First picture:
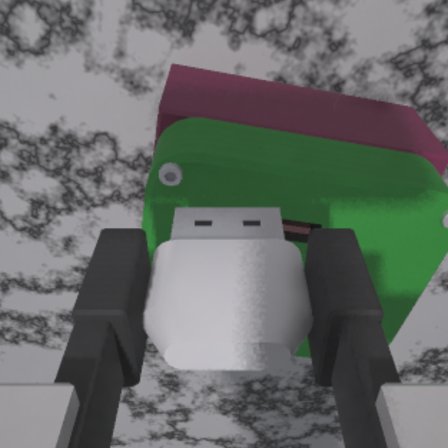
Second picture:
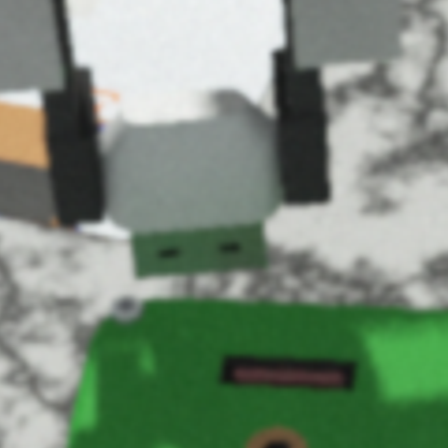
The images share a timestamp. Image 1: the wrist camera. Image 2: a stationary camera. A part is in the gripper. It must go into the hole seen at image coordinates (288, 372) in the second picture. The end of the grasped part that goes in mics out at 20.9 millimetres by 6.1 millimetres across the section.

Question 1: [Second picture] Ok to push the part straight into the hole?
Not yet. Turn the part 11° clockwise, as seen from its rear end. Shift the part 12 mm right and 13 mm toward the camera. Then guide it straight in.
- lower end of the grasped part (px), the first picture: (227, 218)
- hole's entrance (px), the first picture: (276, 228)
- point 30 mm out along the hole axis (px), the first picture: (291, 329)
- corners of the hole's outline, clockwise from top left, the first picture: (236, 211), (322, 224), (315, 244), (231, 232)
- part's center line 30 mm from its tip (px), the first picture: (227, 342)
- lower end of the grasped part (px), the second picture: (200, 261)
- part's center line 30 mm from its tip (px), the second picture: (185, 117)
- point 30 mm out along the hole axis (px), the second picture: (278, 235)
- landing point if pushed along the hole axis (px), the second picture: (206, 318)
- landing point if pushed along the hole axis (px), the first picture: (227, 183)
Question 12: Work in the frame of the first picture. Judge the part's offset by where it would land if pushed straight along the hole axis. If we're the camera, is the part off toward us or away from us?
toward us
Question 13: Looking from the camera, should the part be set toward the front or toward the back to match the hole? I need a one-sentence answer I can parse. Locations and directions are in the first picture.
It should be set toward the back.
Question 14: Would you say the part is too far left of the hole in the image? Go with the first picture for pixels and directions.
Yes
